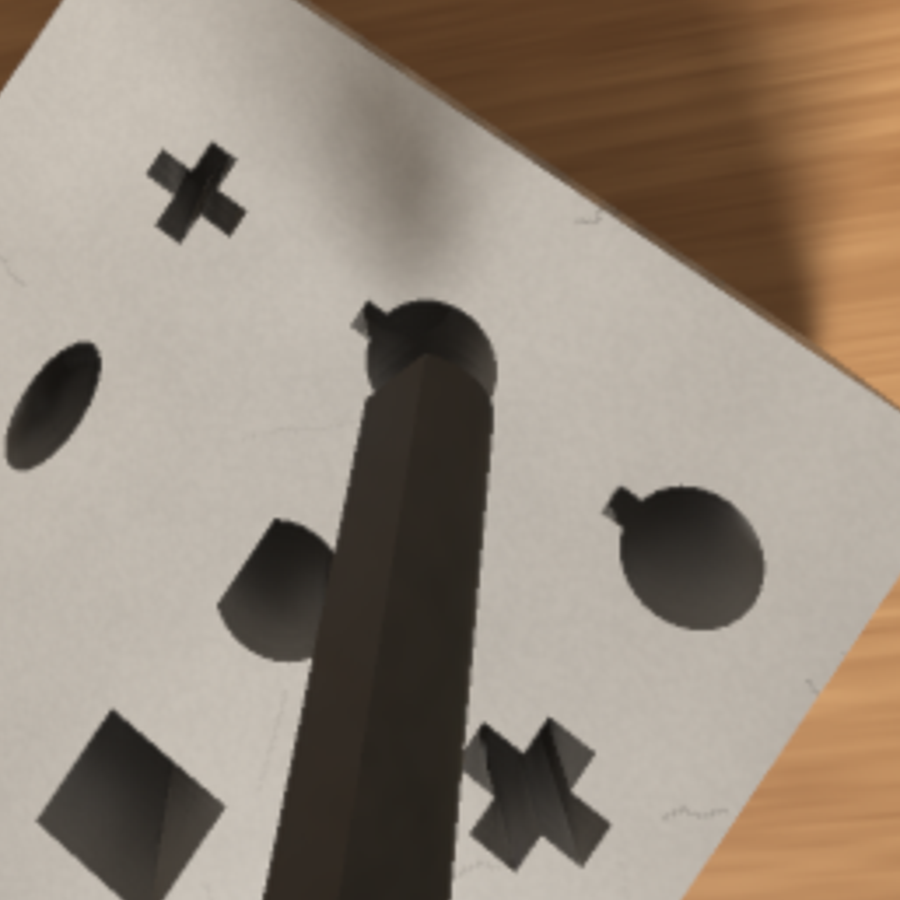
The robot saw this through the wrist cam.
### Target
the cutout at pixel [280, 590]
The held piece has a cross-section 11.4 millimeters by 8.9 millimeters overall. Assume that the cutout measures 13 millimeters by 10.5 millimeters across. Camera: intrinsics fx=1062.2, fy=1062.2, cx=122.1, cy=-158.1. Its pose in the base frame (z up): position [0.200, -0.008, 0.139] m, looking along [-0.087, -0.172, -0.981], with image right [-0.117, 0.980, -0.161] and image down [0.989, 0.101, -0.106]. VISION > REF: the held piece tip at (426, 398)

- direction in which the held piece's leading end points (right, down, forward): [0.37, -0.44, 0.82]
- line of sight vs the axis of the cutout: 29°
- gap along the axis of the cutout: 10 mm
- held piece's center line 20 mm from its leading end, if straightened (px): (460, 515)
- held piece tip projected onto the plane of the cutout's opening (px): (414, 356)

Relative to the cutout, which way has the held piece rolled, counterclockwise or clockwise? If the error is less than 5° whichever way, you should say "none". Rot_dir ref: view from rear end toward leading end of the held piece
none

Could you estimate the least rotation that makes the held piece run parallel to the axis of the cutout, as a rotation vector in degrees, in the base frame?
[-11, -33, 0]

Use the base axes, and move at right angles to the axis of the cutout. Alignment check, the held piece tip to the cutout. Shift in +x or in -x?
+x

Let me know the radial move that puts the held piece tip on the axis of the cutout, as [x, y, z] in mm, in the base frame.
[23.7, -10.4, 0.0]

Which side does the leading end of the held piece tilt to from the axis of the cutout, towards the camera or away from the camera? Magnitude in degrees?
32° towards

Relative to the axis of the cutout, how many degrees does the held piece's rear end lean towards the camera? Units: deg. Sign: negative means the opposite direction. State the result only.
-32

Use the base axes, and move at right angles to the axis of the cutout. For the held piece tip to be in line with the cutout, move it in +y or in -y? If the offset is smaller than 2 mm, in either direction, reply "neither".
-y

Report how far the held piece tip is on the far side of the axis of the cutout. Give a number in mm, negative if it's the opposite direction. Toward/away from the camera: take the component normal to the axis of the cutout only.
-21
